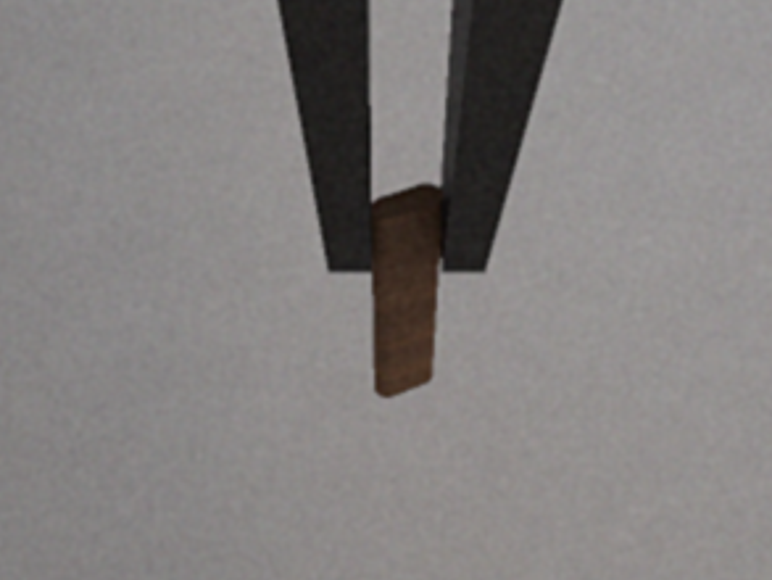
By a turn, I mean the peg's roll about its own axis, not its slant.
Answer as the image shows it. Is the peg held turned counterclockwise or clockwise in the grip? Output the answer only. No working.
Counterclockwise

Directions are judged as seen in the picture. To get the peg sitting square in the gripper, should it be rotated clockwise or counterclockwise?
Clockwise
